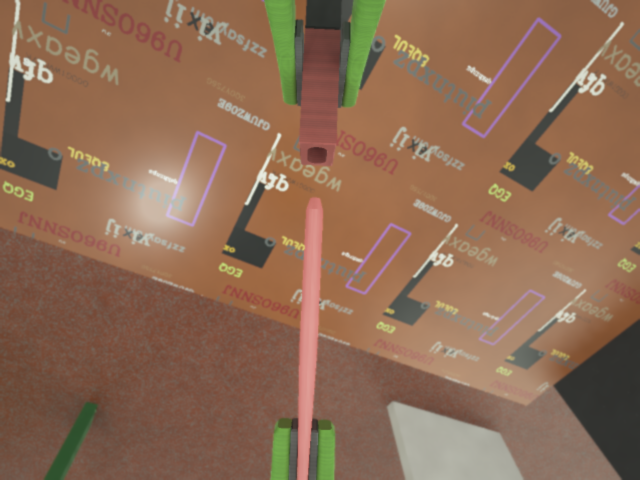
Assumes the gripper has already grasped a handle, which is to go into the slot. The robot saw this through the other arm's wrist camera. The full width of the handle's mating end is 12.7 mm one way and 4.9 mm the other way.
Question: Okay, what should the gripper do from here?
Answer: It's lined up and straight, so guide it straight in.

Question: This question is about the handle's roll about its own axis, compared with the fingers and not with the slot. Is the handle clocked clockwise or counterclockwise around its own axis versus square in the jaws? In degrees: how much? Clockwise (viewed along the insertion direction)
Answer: 0.0 deg

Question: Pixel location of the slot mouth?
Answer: (317, 155)

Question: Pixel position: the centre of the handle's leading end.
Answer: (315, 200)

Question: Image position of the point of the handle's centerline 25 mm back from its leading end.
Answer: (311, 283)

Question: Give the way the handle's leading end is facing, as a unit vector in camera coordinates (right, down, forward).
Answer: [0.04, -0.99, 0.14]

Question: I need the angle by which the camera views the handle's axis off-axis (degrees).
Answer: 76.2

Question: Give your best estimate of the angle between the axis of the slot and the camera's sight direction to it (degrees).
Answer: 69.0

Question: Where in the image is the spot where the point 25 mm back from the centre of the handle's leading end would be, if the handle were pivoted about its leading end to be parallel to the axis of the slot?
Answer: (311, 283)

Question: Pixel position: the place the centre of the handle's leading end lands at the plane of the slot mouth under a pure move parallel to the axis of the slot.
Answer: (317, 155)

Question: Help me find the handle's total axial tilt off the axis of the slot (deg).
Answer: 0.0
